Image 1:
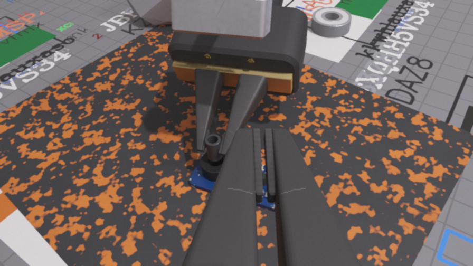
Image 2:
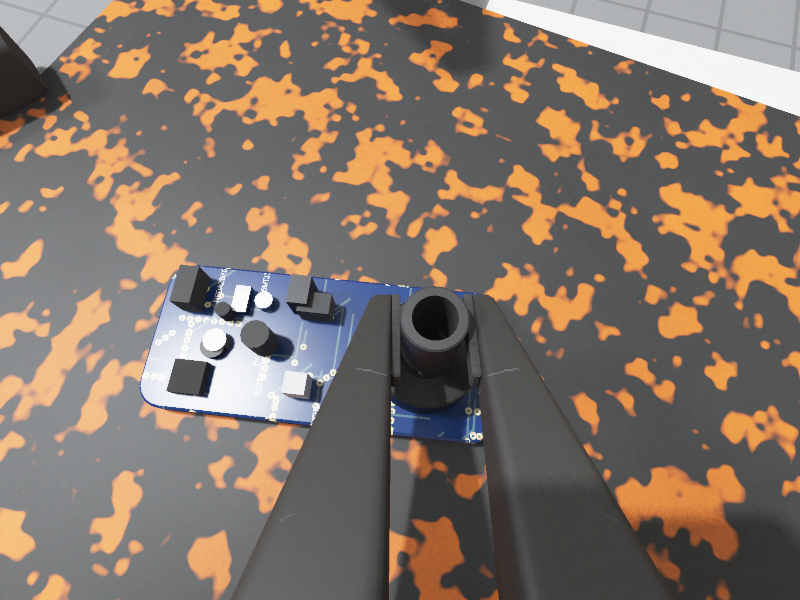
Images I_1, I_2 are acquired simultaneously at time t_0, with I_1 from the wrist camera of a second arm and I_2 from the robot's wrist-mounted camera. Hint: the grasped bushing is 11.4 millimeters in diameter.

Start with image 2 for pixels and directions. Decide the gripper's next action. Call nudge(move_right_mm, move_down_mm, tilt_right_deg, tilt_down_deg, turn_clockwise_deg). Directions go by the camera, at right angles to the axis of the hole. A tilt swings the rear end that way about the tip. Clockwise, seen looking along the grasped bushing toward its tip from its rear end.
nudge(-0.1, -0.1, 0, 0, 0)
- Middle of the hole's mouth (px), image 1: (215, 160)
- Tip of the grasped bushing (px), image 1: (215, 155)
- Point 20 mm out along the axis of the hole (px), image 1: (213, 142)
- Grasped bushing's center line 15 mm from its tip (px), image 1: (213, 142)
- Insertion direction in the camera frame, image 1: [0.05, 0.70, 0.72]
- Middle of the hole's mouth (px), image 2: (427, 350)
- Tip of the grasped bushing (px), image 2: (428, 344)
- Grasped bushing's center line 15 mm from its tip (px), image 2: (434, 323)
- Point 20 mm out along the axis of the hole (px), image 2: (433, 322)
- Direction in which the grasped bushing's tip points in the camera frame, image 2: [0.00, 0.34, 0.94]
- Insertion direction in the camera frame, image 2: [0.00, 0.34, 0.94]
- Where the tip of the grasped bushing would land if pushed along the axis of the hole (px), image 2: (427, 350)
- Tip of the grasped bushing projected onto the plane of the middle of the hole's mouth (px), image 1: (215, 160)
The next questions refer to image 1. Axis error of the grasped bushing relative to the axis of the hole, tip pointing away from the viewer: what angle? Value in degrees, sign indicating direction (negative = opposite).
0
